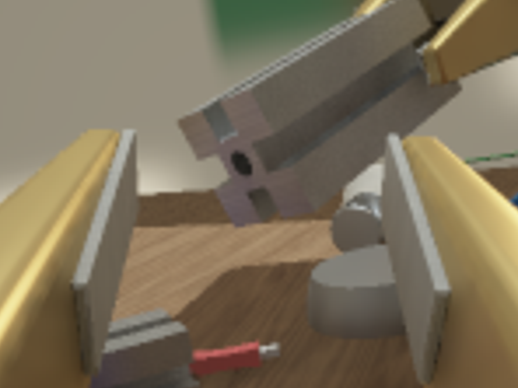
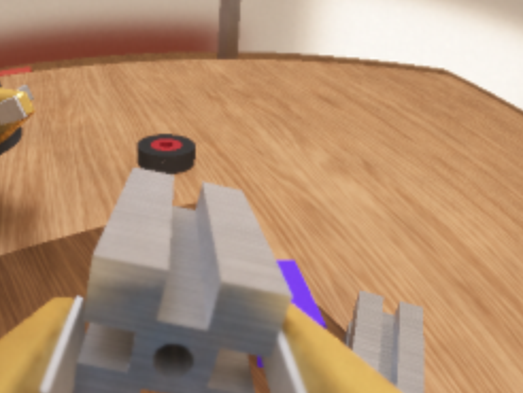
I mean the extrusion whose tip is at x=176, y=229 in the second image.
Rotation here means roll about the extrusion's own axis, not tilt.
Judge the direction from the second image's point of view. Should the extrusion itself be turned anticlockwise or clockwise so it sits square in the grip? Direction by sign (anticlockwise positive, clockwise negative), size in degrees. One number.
11
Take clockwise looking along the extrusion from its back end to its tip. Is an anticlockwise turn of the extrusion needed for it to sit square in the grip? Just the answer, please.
Yes
